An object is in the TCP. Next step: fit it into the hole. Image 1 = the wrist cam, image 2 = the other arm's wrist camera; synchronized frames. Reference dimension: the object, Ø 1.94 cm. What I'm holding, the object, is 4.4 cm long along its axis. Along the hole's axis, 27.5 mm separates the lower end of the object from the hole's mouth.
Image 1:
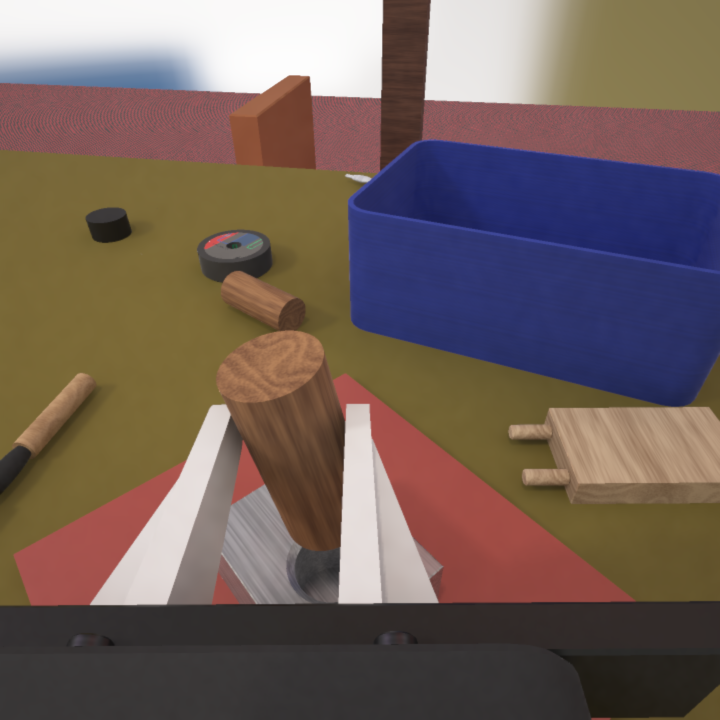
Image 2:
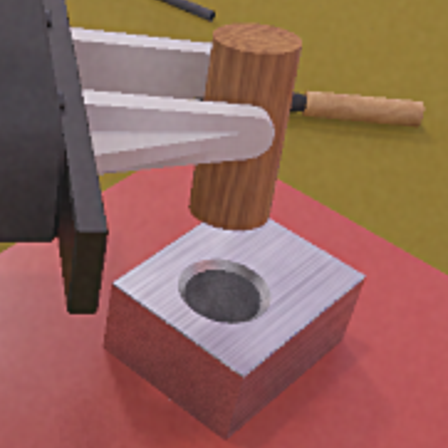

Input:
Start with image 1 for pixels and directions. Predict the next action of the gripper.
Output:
Tilt the object's tail end 10.4 degrees right, pivoting on its leading end. Move the object 3.7 mm to the far side. Then slide it straight in.
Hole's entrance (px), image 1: [331, 561]
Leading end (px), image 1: [327, 511]
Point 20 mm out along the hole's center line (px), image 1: [328, 516]
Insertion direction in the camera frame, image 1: [0.01, 0.78, 0.63]
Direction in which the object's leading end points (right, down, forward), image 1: [0.19, 0.77, 0.61]
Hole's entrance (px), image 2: [224, 290]
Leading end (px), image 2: [228, 210]
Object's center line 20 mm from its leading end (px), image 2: [241, 136]
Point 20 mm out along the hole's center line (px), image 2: [238, 232]
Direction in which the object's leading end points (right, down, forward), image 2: [-0.02, 0.86, 0.51]
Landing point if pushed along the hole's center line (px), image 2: [210, 291]
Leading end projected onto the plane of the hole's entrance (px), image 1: [332, 574]

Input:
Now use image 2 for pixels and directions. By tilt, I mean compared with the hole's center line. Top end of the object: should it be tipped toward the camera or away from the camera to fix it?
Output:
toward

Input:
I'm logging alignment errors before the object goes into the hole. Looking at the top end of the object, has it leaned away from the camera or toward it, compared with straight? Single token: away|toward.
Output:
away
